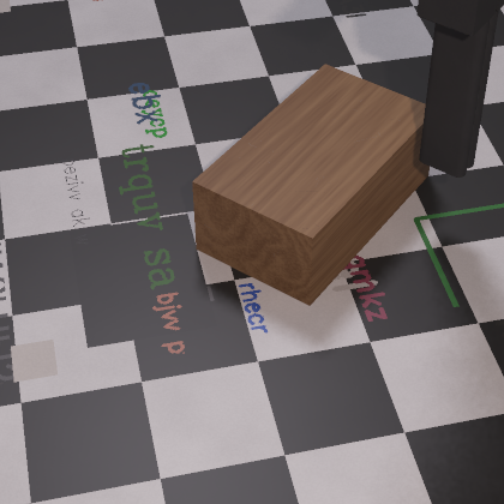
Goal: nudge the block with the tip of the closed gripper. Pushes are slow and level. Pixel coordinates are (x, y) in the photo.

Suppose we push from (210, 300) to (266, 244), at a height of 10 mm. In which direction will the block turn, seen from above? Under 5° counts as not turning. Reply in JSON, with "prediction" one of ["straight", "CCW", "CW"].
{"prediction": "straight"}
